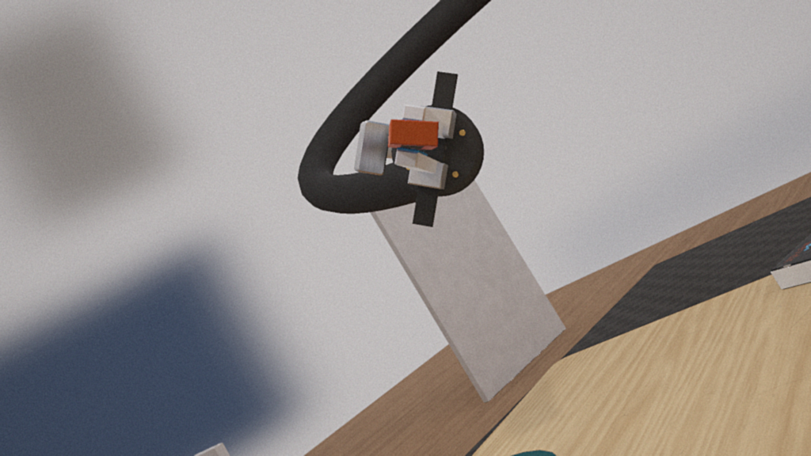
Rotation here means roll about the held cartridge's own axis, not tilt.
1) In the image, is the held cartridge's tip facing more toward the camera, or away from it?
toward
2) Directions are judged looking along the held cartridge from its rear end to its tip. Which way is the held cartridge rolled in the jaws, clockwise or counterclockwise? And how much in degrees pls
clockwise, 6 deg
